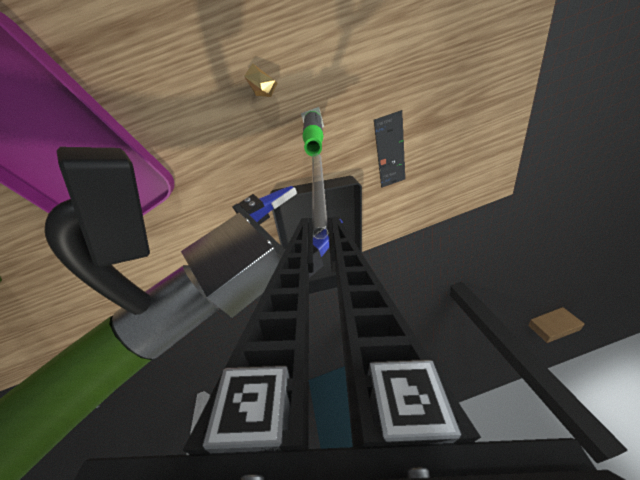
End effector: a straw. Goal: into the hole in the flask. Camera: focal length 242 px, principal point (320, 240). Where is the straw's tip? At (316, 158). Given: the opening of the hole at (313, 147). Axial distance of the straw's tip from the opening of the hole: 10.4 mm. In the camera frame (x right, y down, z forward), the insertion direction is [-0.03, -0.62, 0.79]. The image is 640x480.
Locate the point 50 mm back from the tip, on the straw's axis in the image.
(317, 181)
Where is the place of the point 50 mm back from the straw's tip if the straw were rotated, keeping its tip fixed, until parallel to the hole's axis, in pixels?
(317, 180)
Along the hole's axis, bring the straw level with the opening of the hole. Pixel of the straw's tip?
(316, 154)
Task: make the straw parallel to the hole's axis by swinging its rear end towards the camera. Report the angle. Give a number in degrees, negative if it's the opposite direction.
+1
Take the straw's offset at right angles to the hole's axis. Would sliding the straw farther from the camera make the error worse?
Yes
